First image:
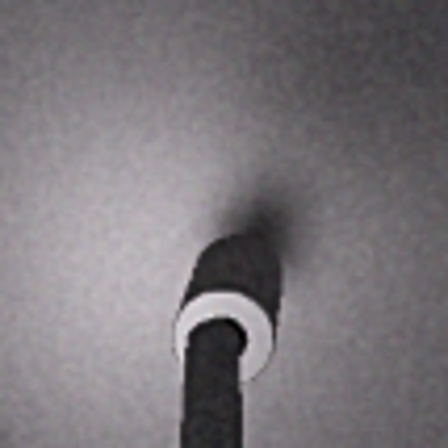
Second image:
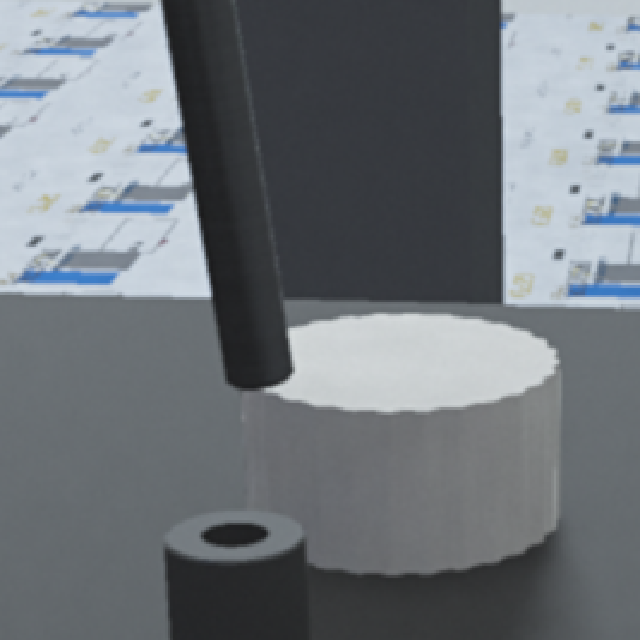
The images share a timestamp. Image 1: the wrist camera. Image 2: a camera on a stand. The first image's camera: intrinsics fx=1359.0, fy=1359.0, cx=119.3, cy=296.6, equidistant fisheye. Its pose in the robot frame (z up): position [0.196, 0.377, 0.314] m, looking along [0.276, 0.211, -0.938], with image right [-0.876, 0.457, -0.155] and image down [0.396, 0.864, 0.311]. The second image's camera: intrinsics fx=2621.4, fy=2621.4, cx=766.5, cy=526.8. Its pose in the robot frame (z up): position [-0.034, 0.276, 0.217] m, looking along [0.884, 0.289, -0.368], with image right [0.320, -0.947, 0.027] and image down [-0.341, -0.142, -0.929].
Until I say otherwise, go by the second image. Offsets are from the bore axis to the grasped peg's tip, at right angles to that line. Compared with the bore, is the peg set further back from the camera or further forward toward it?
Further forward

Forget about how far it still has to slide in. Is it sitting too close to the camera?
Yes

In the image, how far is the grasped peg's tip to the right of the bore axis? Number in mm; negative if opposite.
+4

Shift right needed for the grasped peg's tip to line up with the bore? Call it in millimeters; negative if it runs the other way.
-4

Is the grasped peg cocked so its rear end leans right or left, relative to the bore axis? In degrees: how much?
Left, 6 degrees
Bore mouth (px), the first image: [223, 339]
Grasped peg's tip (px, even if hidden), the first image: [212, 341]
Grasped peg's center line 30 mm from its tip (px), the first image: [211, 429]
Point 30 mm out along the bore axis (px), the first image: [207, 404]
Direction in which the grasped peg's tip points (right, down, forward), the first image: [0.07, -0.38, 0.92]
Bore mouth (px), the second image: [235, 534]
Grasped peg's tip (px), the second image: [261, 380]
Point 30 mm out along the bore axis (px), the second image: [224, 317]
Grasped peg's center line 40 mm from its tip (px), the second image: [208, 70]
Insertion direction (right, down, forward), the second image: [-0.03, 0.93, 0.37]
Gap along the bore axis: 24 mm
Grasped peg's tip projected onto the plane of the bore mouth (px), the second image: [269, 552]
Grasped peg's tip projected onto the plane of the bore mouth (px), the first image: [225, 296]

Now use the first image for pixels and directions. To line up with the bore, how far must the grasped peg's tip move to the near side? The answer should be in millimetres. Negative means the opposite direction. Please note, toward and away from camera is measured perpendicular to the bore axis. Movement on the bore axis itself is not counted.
-8
